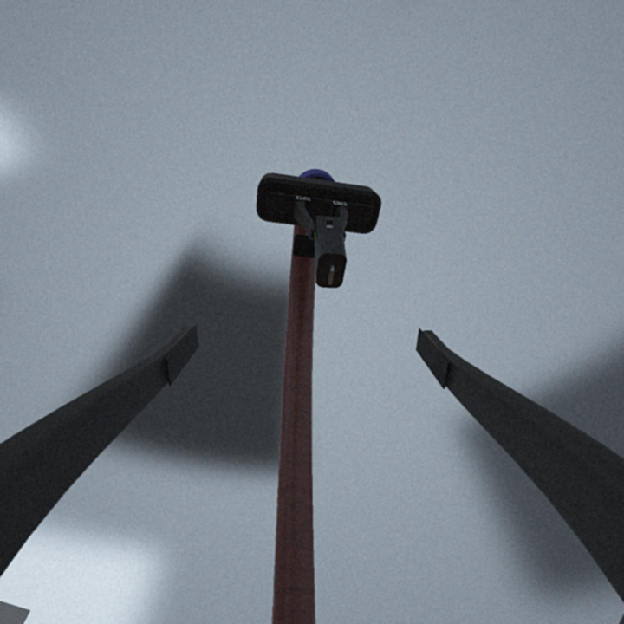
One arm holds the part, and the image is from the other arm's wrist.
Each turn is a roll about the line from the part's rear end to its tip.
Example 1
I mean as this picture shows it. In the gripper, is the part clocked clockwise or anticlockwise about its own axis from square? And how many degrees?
4.1° anticlockwise
